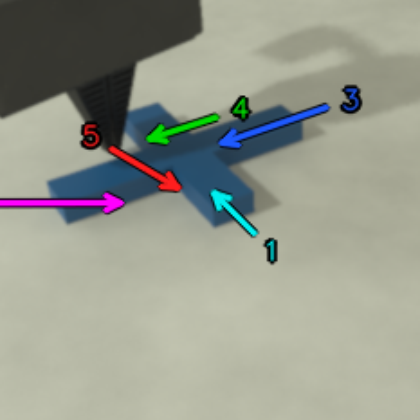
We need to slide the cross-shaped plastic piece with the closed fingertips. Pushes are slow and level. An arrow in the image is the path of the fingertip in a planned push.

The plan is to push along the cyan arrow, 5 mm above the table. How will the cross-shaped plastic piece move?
It slides along with almost no turn.
